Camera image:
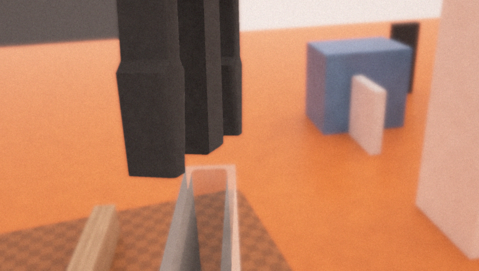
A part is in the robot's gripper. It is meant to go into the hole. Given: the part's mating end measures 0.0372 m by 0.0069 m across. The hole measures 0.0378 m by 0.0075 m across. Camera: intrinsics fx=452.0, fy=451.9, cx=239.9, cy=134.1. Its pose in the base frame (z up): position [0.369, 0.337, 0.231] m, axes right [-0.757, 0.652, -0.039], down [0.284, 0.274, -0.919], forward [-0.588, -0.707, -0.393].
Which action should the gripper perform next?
Swing the part's back end 2° left and 13° to the near side, pivoting on its leading end. Roll it 14° counterclockwise, as seen from its back end. Then guide it straight in.

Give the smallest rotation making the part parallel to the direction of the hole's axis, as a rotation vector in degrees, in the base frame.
[-10, 9, 0]

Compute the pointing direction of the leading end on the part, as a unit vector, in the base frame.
[0.16, 0.16, -0.97]

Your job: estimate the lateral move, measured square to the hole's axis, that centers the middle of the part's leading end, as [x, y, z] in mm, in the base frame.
[0.1, 0.0, 0.0]

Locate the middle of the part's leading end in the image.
(196, 150)

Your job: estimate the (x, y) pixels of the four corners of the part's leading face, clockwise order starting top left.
(126, 176), (209, 132), (243, 132), (175, 178)

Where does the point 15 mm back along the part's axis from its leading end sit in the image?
(192, 56)

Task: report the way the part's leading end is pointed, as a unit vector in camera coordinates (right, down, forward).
[0.03, 0.98, 0.18]

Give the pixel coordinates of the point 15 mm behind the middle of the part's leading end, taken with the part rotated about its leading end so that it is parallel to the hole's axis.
(188, 59)
